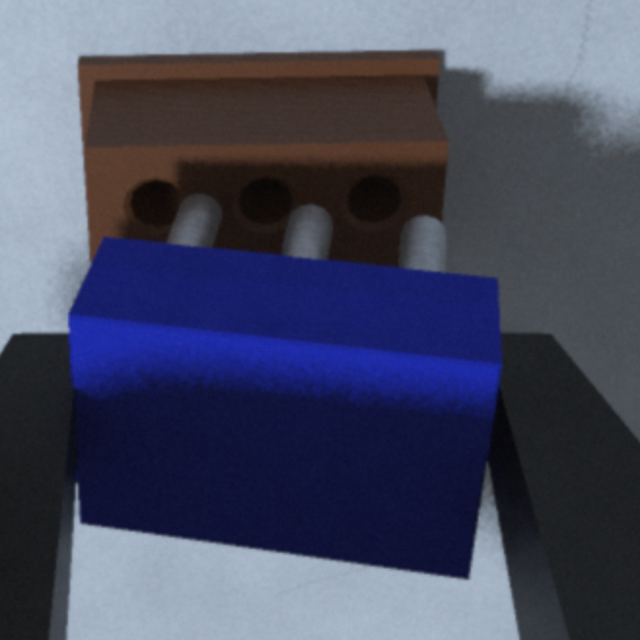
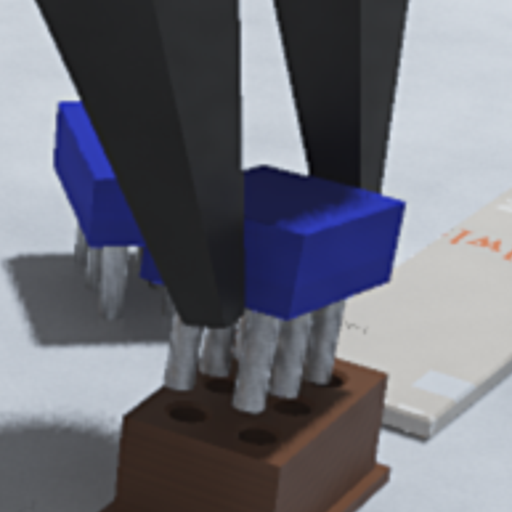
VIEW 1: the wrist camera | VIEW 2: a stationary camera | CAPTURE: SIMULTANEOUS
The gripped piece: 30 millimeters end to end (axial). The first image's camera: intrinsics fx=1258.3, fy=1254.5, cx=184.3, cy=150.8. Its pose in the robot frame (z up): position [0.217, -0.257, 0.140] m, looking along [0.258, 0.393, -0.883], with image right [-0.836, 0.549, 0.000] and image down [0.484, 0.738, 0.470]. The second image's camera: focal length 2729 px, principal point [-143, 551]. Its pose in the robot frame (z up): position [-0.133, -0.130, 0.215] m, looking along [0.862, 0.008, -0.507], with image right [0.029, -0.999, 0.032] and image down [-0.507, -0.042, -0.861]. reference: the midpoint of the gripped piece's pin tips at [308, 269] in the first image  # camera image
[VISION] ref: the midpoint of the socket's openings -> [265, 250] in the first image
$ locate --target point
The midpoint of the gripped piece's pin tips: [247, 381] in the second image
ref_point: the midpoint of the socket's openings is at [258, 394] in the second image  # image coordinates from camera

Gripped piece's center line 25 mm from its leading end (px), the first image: [279, 418]
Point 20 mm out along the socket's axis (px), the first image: [276, 360]
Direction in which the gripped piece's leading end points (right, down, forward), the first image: [0.19, -0.47, 0.86]
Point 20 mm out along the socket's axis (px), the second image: [271, 278]
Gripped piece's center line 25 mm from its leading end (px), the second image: [277, 226]
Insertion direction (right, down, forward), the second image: [-0.03, 0.86, 0.51]
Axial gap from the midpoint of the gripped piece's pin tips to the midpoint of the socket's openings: 0.40 cm
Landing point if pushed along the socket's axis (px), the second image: [245, 404]
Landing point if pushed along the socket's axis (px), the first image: [305, 250]
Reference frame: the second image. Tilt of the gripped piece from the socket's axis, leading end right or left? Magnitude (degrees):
Left, 4°
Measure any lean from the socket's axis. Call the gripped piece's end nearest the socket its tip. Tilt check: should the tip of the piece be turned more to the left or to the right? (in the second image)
right
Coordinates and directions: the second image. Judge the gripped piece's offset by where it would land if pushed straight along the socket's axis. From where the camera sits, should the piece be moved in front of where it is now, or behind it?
behind
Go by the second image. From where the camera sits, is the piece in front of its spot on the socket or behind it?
in front
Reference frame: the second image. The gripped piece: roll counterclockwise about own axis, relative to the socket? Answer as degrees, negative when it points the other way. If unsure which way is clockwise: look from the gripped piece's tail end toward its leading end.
-1
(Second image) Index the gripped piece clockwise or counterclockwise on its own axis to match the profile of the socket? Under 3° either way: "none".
none
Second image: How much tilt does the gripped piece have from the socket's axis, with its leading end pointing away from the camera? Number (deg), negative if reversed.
-10
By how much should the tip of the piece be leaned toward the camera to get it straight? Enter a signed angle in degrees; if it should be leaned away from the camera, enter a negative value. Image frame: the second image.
-10°
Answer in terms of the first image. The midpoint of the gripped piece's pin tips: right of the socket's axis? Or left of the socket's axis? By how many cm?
Right, 0.44 cm
